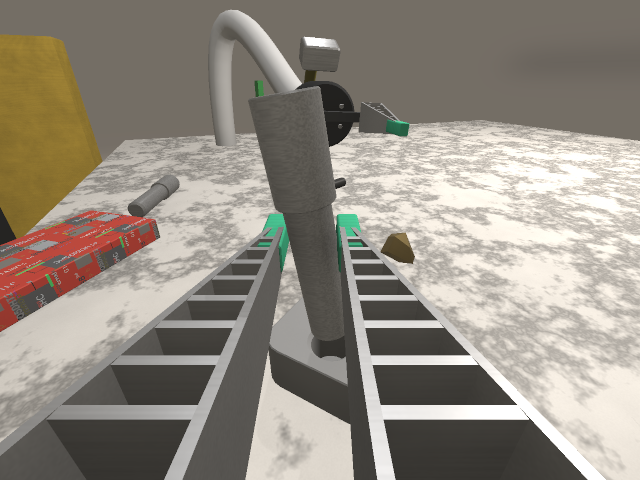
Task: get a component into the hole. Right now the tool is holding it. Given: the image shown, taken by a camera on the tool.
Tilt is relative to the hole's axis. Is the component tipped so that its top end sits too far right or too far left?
left
